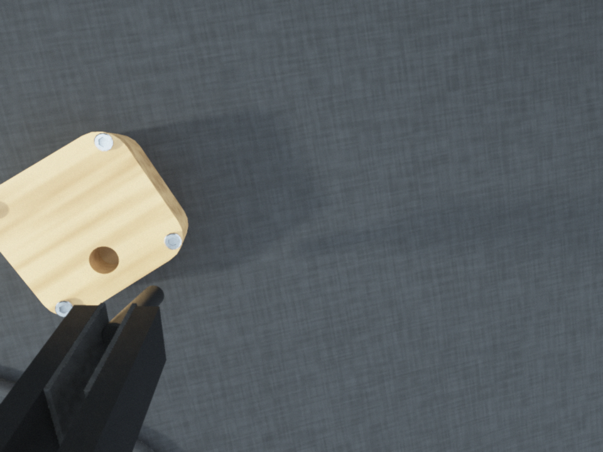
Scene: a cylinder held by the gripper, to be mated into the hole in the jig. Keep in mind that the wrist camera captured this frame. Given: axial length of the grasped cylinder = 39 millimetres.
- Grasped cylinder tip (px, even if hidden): (154, 294)
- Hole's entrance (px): (104, 260)
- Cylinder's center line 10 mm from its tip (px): (145, 303)
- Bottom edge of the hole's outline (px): (105, 273)
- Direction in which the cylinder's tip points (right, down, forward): [-0.02, -0.16, 0.99]
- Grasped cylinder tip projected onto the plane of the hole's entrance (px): (154, 293)
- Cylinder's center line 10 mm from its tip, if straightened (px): (150, 303)
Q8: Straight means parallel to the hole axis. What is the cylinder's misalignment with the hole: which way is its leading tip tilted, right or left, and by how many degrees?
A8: Right, 9 degrees
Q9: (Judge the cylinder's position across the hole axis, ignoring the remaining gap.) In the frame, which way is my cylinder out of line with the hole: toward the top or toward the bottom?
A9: bottom
